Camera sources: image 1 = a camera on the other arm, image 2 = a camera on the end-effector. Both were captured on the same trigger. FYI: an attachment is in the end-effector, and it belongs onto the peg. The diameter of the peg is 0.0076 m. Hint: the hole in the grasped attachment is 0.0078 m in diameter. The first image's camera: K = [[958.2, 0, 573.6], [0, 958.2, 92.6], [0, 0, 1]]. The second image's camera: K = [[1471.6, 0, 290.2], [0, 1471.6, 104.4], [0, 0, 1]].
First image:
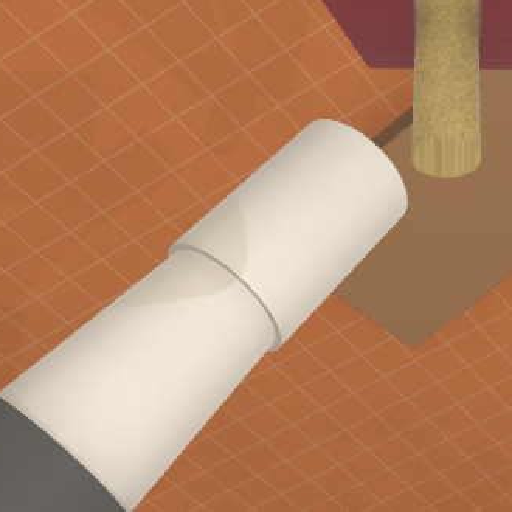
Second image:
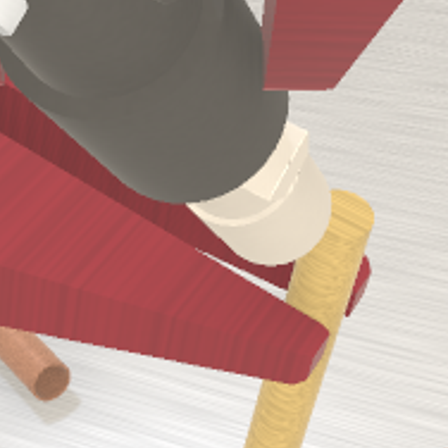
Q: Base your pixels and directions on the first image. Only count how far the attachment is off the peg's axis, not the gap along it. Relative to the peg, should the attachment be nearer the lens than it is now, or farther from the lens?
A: Farther
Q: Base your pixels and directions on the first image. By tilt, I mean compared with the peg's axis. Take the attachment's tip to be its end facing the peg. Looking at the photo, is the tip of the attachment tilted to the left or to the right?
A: To the right.
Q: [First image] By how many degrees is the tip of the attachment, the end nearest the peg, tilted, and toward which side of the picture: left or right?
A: 36° to the right
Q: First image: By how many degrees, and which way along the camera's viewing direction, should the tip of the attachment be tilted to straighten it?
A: 4° toward the camera
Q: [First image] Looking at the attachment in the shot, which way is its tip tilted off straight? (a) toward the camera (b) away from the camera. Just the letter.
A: b
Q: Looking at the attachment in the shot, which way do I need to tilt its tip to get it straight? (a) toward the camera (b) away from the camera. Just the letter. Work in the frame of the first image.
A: a
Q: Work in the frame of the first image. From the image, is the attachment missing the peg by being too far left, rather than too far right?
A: Yes
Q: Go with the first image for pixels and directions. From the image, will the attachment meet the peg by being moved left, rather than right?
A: No
